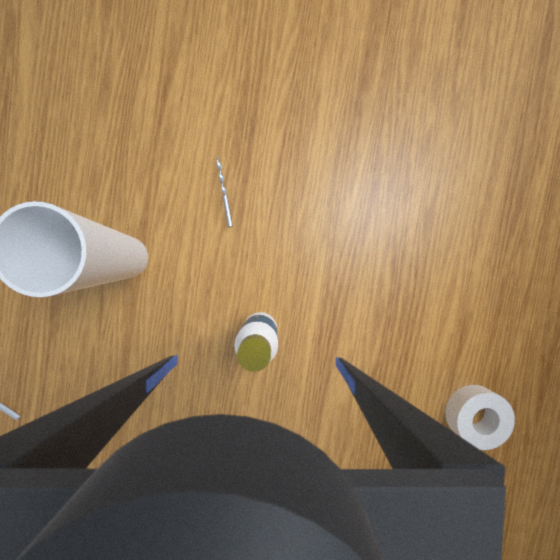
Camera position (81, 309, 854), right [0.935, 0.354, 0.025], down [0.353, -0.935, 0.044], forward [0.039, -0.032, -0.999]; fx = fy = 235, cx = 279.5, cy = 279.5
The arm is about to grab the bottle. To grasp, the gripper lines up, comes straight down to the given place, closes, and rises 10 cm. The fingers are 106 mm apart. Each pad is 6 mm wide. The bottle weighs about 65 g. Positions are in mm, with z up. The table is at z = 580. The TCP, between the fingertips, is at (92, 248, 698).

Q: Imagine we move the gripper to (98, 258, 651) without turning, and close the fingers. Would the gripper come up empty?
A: Yes.

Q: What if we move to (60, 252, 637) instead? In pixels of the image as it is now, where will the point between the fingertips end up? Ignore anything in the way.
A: (230, 318)

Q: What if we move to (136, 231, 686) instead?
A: (307, 395)
